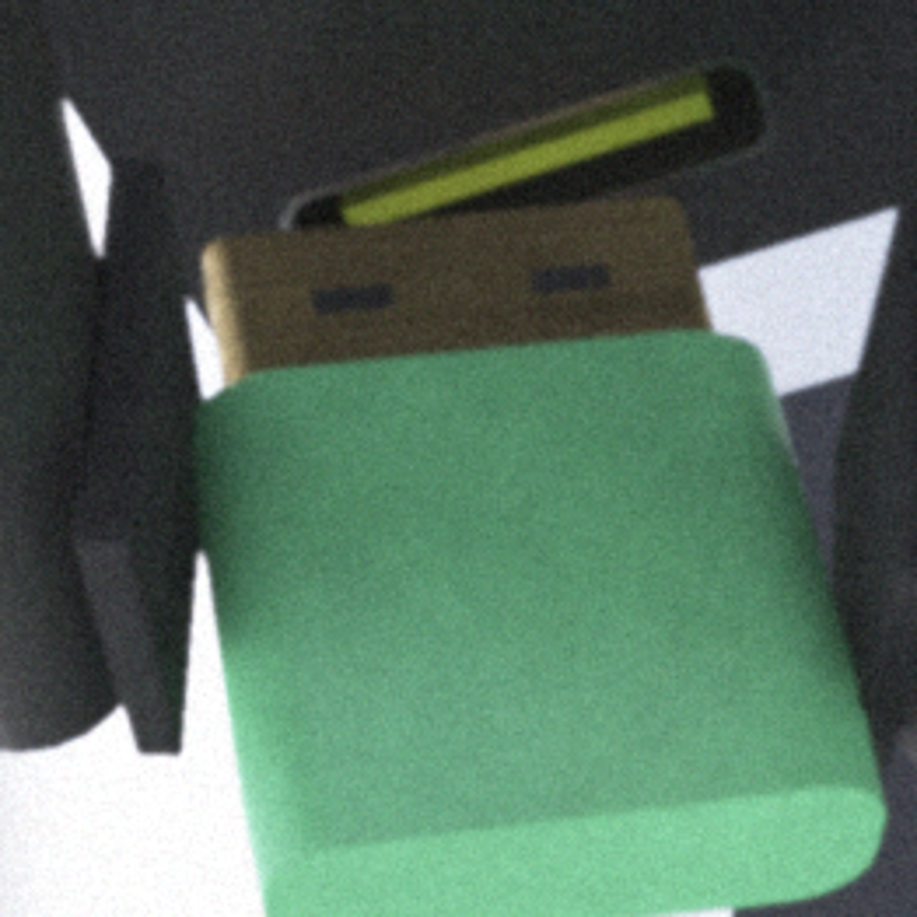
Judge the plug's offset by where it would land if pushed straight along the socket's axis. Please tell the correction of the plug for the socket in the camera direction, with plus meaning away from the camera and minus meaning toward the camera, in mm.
-1.7 mm
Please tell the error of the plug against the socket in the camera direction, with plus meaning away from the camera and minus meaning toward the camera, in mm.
+1.7 mm
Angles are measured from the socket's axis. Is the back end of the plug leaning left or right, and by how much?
Right, 4°
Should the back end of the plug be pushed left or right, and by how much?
Left, 4°
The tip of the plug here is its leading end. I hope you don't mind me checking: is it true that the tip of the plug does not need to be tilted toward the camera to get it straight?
Yes
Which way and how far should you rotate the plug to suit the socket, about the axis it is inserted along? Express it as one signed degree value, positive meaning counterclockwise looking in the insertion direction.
+21°
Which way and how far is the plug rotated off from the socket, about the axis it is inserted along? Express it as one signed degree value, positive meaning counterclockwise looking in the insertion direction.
-21°
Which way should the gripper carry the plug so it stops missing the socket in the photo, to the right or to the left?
It should carry it to the right.
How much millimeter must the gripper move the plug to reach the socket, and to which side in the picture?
4.3 mm to the right
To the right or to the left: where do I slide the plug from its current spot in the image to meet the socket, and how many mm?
To the right, 4.3 mm
